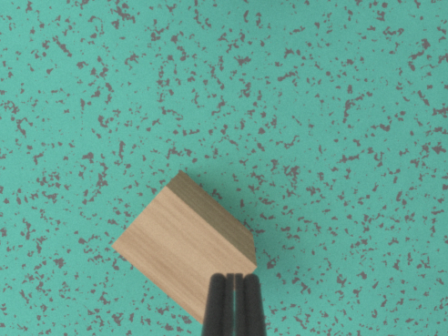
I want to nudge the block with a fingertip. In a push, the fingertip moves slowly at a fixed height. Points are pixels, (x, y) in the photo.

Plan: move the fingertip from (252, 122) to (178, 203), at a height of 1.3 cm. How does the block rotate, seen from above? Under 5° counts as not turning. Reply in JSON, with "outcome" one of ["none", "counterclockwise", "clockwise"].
{"outcome": "counterclockwise"}
